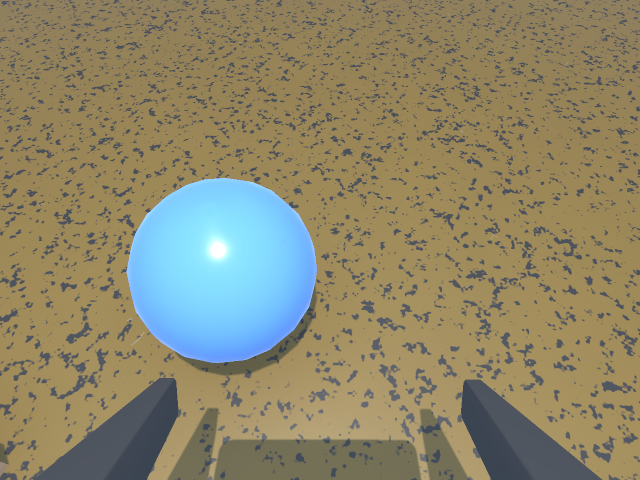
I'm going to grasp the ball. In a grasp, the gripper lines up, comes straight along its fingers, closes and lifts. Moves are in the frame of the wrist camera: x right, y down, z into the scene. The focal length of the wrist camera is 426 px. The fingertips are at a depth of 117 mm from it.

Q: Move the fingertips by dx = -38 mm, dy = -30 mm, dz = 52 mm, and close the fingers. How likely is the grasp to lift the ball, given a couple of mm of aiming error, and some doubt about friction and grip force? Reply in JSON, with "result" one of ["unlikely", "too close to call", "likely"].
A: {"result": "likely"}

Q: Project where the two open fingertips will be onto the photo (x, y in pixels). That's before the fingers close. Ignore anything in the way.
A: [125, 272] and [321, 273]

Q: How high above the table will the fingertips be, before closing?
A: 40 mm
